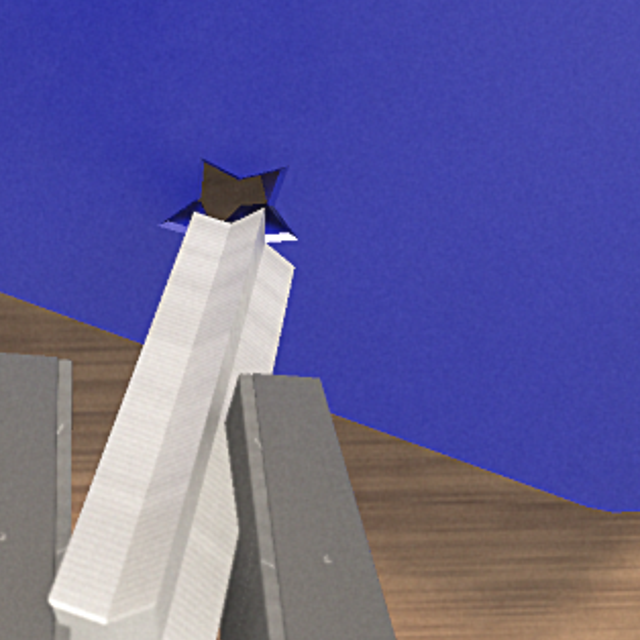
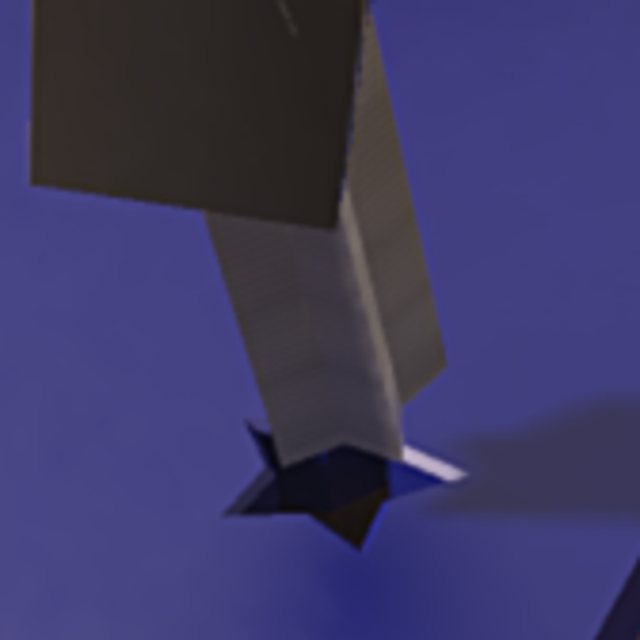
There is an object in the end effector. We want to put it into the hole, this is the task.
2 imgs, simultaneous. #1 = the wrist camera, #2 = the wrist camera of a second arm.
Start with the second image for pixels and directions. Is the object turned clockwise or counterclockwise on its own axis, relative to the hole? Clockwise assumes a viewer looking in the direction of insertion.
Counterclockwise
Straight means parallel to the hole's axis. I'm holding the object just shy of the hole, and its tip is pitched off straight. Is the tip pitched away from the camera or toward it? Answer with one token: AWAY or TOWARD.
AWAY
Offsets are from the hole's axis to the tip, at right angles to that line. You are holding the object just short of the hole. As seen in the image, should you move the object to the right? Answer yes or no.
No
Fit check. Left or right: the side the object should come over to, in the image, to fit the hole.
Left
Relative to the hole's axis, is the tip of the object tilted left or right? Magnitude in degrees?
Right, 7°
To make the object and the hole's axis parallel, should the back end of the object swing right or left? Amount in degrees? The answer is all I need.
Right, 7°
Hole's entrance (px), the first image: [232, 213]
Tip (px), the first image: [235, 252]
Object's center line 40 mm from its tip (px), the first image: [145, 557]
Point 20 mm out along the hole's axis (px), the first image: [262, 357]
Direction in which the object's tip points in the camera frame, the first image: [0.24, -0.43, 0.87]
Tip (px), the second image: [349, 398]
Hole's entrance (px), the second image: [337, 469]
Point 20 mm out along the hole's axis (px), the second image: [314, 136]
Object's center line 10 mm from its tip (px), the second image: [315, 271]
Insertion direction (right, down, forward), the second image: [0.03, 0.75, 0.66]
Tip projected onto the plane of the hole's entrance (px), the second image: [354, 471]
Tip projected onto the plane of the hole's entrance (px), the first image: [229, 221]
